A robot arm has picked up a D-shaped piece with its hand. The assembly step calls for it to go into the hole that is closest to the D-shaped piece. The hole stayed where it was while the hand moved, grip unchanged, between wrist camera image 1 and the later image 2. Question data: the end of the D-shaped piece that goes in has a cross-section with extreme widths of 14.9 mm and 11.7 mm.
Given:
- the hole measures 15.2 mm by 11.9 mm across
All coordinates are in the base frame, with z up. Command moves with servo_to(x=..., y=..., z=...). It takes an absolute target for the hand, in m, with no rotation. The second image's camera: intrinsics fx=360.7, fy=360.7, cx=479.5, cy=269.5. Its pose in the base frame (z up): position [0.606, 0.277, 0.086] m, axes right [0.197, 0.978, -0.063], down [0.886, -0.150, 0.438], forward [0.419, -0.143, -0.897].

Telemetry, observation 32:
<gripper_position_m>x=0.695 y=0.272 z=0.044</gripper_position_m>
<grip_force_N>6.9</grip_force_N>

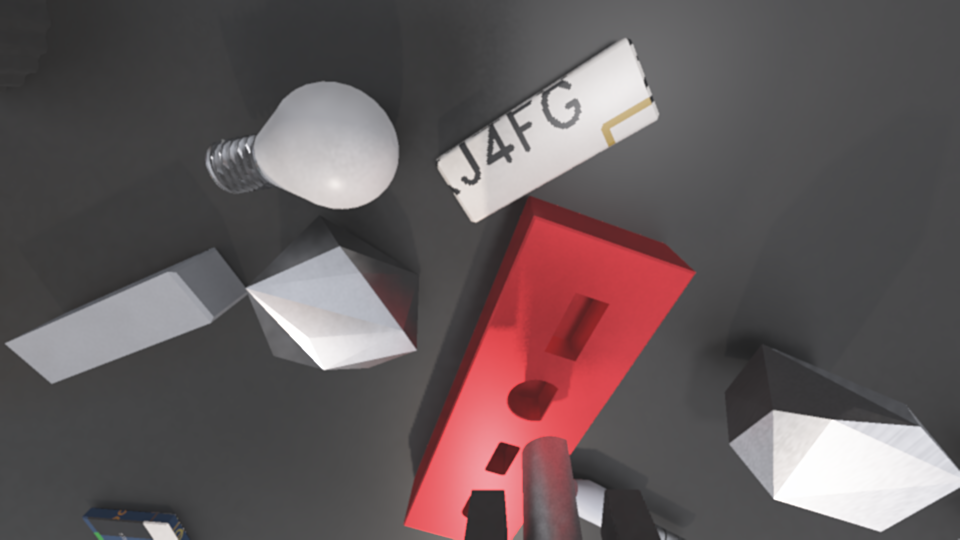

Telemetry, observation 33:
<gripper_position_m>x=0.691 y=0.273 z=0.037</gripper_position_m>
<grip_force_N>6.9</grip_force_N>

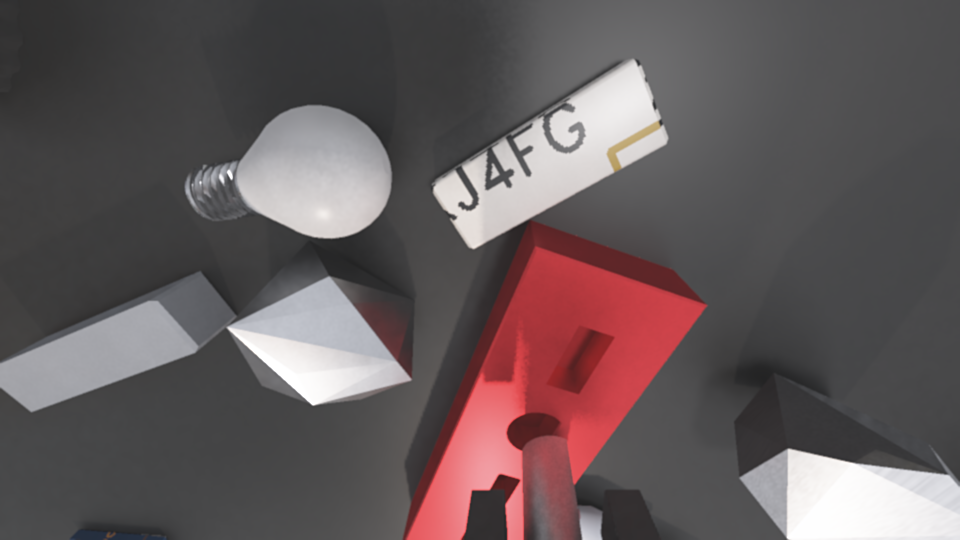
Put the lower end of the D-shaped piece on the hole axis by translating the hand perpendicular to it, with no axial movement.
servo_to(x=0.686, y=0.270, z=0.037)

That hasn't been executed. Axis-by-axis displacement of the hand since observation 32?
x=-0.004 y=0.001 z=-0.007
